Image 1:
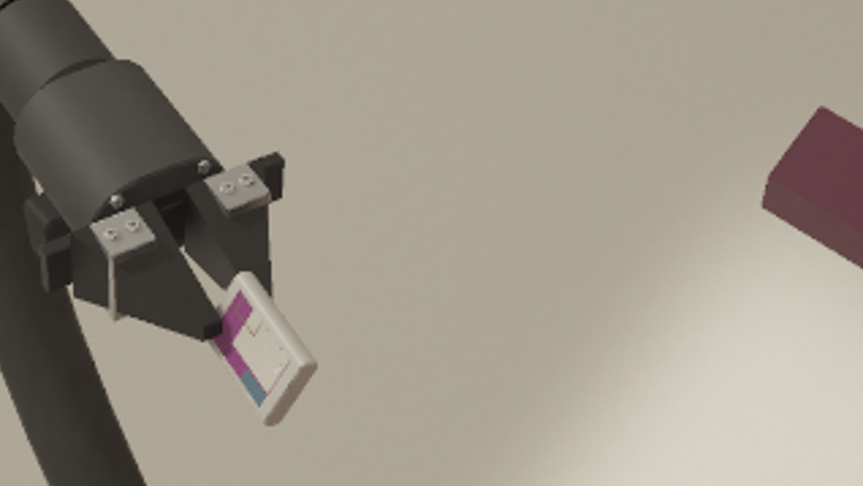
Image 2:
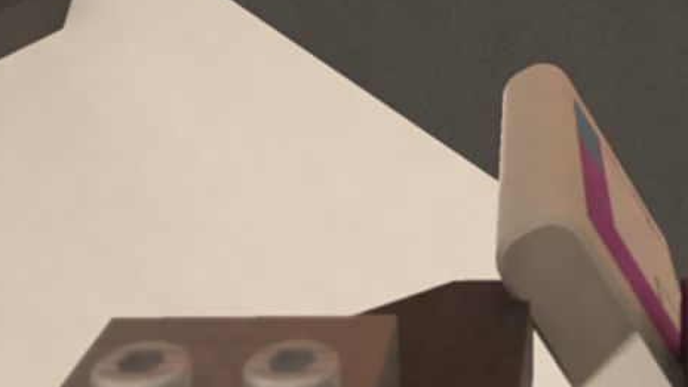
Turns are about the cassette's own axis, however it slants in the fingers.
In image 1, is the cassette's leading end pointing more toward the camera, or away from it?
toward

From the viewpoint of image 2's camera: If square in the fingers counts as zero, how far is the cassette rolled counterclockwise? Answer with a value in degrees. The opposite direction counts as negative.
29

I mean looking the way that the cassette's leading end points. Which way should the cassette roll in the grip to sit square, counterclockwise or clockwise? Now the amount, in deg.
clockwise, 29°

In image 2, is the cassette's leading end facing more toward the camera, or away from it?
away

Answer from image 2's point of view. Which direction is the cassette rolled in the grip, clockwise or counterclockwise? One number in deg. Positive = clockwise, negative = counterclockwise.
-29
